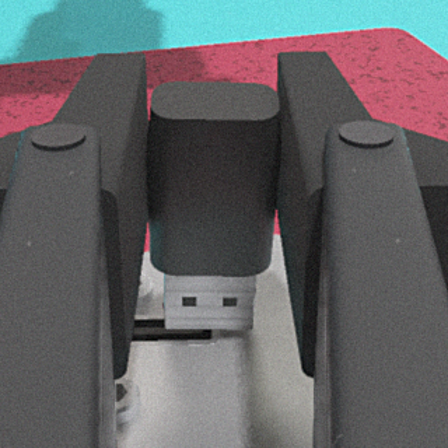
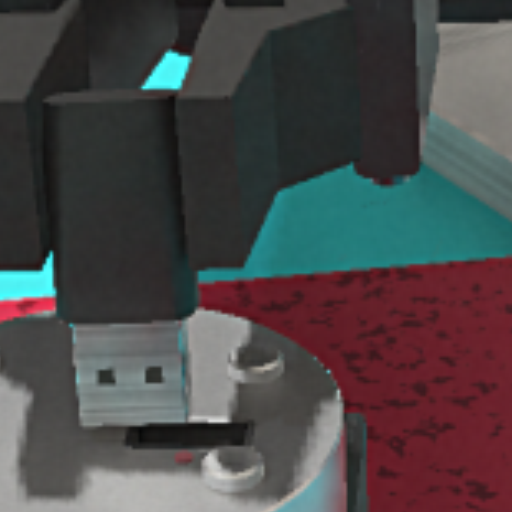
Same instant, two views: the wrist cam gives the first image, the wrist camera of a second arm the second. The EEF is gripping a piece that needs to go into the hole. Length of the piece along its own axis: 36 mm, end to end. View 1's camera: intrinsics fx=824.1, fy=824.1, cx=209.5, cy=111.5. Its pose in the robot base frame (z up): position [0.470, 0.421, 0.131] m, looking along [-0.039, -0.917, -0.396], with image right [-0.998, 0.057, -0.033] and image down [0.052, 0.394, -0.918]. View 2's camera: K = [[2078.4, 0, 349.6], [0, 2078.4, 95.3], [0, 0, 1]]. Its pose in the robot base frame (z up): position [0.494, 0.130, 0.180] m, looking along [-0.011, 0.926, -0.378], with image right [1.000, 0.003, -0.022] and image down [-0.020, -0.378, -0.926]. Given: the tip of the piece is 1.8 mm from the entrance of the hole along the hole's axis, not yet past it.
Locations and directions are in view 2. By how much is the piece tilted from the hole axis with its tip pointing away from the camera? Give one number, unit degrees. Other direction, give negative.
-13
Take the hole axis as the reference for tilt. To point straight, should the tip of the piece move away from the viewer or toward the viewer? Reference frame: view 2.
away
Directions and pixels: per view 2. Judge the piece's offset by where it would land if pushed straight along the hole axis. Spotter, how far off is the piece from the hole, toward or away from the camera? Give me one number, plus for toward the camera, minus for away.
-1 mm
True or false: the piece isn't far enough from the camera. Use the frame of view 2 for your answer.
False
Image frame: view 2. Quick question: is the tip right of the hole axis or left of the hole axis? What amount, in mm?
Left, 6 mm
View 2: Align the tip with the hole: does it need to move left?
No
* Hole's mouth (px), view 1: (167,329)
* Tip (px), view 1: (208,317)
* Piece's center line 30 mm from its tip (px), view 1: (213,145)
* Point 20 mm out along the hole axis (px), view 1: (159,203)
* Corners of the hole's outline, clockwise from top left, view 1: (124,319), (212,317), (212,340), (120,342)
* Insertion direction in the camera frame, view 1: [0.03, 0.92, 0.40]
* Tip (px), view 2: (137,419)
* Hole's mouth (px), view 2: (190,433)
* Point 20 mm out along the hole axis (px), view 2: (180,272)
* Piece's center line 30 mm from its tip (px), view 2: (115,153)
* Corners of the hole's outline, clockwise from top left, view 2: (138,421), (248,422), (243,446), (131,444)
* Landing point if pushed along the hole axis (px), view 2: (138,433)
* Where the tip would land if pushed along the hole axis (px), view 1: (209,327)
